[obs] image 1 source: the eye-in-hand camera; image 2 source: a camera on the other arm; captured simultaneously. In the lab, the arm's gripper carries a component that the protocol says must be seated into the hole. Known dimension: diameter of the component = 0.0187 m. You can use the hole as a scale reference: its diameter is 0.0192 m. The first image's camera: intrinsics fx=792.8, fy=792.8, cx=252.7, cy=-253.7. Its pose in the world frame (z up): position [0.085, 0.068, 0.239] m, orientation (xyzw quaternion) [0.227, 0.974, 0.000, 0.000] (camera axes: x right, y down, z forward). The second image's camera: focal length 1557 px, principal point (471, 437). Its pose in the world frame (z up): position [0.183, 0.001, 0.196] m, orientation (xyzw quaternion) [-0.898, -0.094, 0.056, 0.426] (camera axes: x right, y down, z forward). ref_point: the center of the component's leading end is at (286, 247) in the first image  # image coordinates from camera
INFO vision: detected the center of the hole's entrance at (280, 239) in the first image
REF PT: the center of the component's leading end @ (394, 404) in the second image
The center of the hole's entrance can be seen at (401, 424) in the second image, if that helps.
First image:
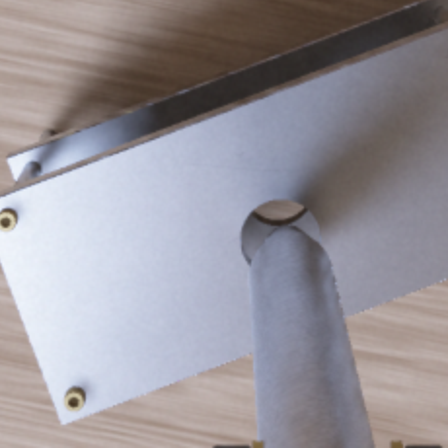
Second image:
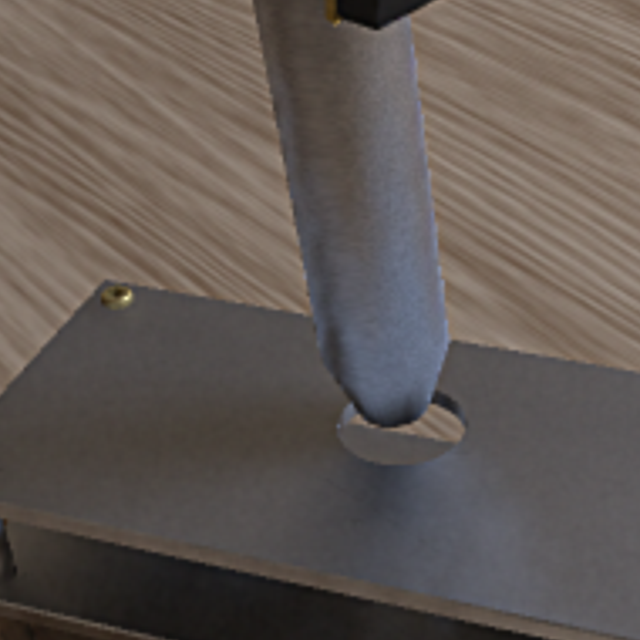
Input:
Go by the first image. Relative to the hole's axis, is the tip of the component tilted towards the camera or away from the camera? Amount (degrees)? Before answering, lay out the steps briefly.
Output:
If it were straight, the component would be seen about 32° from end-on
It's seen about 29° from end-on
Its rear end leans 32 - 29 = 3° towards the camera, so its tip points away from the camera
=> Away, 3°

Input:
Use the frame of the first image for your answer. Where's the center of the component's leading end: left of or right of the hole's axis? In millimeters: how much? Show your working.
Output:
Tip at (286, 247), hole at (280, 239)
Gap along the axis ≈ 3.0 mm
Pushed straight in, it lands at (286, 239)
Its miss has a component of 5.7 px right
Scale that way ≈ 4.23 px/mm
Offset = 5.7 / 4.23 = 1.3 mm
=> Right, 1.3 mm

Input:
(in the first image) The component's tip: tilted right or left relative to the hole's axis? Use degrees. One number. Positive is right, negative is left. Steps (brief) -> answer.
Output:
Tip at (286, 247)
50 mm back along its center line: (311, 415)
If it were straight, that would be at (299, 434)
The difference has a component of 13.1 px right
At about 5.89 px/mm, that's 13.1 / 5.89 = 2.2 mm
Its rear end leans asin(2.2 / 50) = 3° that way, so its tip points left
=> -3

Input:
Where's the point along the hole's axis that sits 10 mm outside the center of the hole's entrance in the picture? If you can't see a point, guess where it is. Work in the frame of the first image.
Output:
(282, 267)

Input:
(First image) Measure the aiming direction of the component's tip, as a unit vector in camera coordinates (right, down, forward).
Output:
[-0.04, 0.06, 1.00]

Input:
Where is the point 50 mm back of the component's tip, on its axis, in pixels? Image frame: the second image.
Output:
(346, 102)

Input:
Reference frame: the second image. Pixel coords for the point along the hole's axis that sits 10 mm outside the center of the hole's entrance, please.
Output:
(398, 370)

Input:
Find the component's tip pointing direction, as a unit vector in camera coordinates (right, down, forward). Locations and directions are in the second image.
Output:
[0.09, 0.76, 0.64]

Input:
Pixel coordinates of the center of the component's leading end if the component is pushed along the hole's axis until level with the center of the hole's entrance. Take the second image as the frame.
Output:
(395, 420)

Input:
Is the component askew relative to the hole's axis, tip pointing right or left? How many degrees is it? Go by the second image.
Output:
Right, 4°
